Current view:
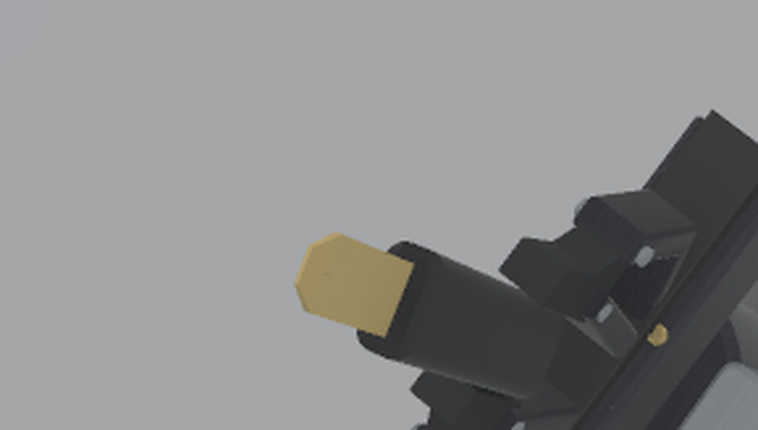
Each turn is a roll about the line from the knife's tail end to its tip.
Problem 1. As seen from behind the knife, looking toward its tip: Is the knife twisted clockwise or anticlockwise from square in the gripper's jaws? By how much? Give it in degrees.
clockwise, 16°
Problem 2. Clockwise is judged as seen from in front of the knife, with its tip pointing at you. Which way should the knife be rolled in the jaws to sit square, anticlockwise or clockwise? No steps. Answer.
clockwise
